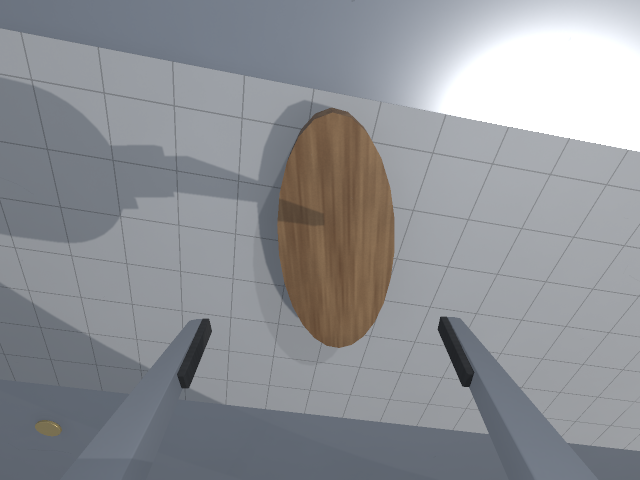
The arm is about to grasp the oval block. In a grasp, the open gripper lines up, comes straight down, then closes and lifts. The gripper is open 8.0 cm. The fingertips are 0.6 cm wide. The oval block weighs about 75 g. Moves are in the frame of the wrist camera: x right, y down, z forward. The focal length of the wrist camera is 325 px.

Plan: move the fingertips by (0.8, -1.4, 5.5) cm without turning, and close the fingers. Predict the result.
The fingers miss it, and close on air.

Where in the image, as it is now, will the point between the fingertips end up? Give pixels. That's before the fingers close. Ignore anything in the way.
(337, 269)

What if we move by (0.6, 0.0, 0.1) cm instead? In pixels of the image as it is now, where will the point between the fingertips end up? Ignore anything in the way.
(341, 322)

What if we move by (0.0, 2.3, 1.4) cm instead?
(323, 372)
